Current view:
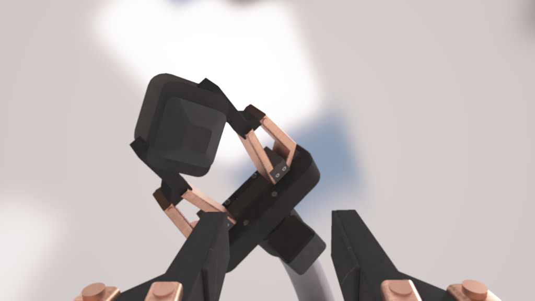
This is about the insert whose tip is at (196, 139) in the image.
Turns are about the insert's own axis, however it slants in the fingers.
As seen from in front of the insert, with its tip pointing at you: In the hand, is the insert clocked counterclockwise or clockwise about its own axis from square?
counterclockwise

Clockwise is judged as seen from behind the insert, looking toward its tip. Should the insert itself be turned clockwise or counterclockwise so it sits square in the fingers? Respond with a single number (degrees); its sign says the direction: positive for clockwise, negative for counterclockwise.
-31
